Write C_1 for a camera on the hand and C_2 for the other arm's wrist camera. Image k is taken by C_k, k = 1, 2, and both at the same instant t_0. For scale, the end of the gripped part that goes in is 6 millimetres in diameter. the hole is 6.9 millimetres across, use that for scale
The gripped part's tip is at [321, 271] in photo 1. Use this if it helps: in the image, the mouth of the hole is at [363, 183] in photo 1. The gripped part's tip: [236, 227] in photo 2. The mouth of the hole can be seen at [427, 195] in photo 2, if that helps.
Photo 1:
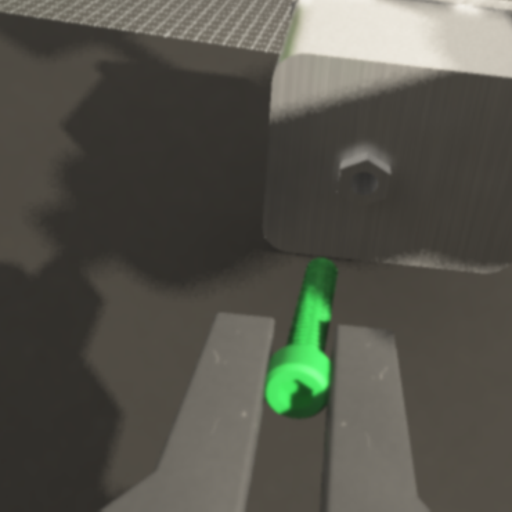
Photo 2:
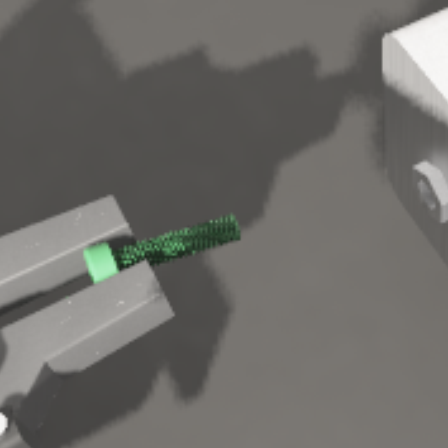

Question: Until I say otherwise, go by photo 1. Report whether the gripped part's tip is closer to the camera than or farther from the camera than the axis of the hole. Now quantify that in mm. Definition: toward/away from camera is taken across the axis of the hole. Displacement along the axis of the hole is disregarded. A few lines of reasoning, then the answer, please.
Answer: Photo 1: tip at [321, 271], hole at [363, 183]
Photo 2: tip at [236, 227], hole at [427, 195]
Let g be the gap along the axis, d the offset away from photo 1's camera, and s the offset to the right in photo 1
s ≈ -7.8 mm
In photo 1 it looks 15.9 mm out along the axis: 0.58 g + 0.82 d + 0.03 s = 15.9
In photo 2 it looks 38.7 mm out along the axis: 0.95 g + 0.26 d - 0.18 s = 38.7
Solving: g = 42.0 mm, d = -10.0 mm
=> 10.0 mm closer
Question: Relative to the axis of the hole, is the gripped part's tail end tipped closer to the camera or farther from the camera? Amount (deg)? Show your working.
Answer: Tip at [321, 271]
30 mm back along its center line: [295, 394]
If it were straight, that would be at [307, 423]
The difference has a component of 24.4 px closer to the camera
At about 4.79 px/mm, that's 24.4 / 4.79 = 5.1 mm
Its tail end leans asin(5.1 / 30) = 10° that way, so its tip points farther from the camera
=> 10 deg closer
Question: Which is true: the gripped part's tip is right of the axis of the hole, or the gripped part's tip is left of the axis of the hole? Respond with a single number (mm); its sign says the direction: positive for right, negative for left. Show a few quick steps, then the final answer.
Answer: Tip at [321, 271], hole at [363, 183]
Gap along the axis ≈ 42.0 mm
Pushed straight in, it lands at [333, 148]
Its miss has a component of 31.9 px left
Scale that way ≈ 4.09 px/mm
Offset = 31.9 / 4.09 = 7.8 mm
=> -7.8
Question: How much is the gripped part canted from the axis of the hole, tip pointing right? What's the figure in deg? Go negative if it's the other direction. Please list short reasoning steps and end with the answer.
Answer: Tip at [321, 271]
30 mm back along its center line: [295, 394]
If it were straight, that would be at [307, 423]
The difference has a component of 12.7 px left
At about 7.24 px/mm, that's 12.7 / 7.24 = 1.8 mm
Its tail end leans asin(1.8 / 30) = 3° that way, so its tip points right
=> 3
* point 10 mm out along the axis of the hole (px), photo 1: [363, 208]
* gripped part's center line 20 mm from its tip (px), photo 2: [141, 255]
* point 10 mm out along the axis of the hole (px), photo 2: [389, 214]
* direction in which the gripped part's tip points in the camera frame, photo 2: [0.88, -0.30, 0.38]
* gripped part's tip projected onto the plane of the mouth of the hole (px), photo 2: [407, 144]
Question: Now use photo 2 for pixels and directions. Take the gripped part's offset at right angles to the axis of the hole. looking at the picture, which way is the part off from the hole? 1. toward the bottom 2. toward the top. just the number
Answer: 2
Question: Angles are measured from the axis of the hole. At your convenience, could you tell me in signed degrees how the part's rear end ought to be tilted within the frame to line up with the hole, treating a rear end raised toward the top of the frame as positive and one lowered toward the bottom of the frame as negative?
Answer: -8°
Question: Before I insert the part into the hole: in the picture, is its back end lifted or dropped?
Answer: Lifted
